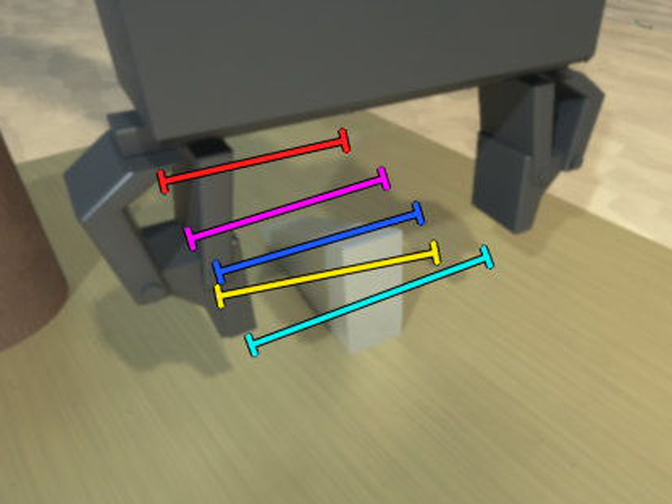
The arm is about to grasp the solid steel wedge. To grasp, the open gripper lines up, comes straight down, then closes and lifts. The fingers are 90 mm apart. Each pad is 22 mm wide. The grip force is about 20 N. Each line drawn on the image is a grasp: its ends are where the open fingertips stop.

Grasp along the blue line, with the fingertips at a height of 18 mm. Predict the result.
It's held firmly, and lifts cleanly.
